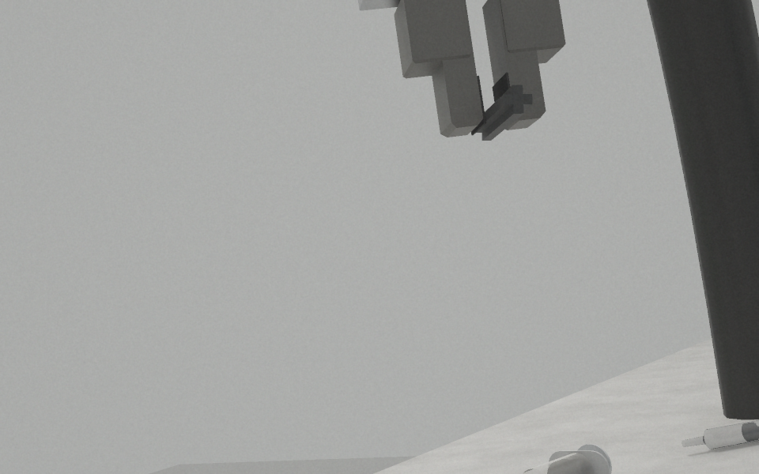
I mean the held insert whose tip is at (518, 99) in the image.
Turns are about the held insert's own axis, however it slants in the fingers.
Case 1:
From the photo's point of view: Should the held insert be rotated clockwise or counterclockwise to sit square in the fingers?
Counterclockwise

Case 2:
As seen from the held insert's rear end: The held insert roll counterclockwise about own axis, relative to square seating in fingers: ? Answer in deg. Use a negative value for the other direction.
6

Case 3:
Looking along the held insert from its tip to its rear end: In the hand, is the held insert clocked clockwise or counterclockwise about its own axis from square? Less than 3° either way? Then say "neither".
Clockwise

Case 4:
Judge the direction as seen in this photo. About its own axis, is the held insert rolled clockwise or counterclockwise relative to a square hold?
Clockwise
